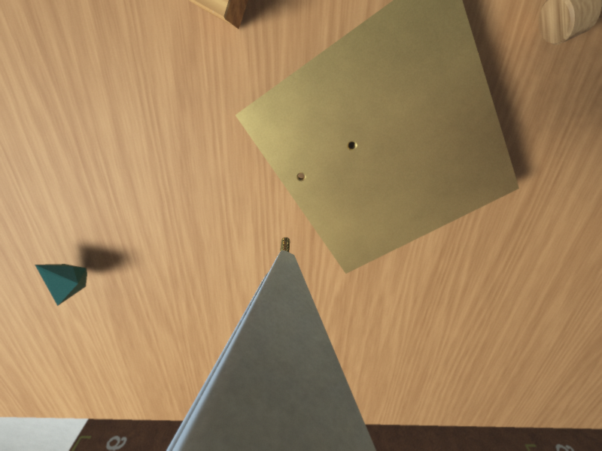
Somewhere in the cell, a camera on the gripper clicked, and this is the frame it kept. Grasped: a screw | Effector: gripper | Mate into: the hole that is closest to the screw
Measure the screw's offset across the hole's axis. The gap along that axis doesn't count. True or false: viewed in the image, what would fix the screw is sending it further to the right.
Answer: True
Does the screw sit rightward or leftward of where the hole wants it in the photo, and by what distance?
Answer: Leftward, 5.4 mm
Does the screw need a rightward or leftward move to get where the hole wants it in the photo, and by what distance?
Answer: Rightward, 5.4 mm
